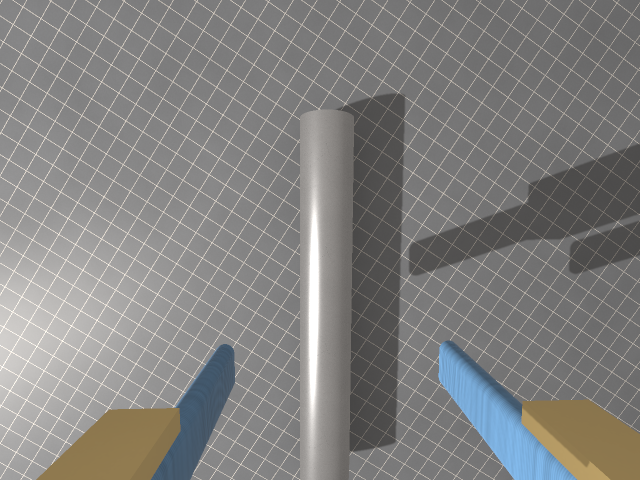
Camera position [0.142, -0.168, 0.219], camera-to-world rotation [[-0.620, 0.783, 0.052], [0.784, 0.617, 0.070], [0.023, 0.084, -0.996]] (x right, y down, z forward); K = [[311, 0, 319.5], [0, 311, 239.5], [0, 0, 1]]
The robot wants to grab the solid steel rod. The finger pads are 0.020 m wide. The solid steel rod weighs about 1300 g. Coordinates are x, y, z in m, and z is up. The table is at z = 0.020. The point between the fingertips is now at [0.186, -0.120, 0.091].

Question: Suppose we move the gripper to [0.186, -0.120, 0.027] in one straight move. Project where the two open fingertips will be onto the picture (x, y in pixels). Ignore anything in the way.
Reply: [260, 316] and [398, 314]

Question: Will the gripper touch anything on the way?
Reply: No

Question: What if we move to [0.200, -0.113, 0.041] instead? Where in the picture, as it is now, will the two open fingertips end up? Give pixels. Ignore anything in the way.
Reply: [251, 349] and [398, 347]

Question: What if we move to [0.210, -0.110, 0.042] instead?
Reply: [243, 366] and [390, 363]
